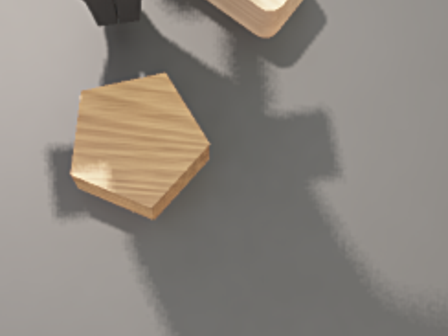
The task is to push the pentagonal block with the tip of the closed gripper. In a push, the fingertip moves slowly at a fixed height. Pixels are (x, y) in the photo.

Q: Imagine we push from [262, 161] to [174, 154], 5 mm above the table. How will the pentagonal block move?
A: It slides along with almost no turn.
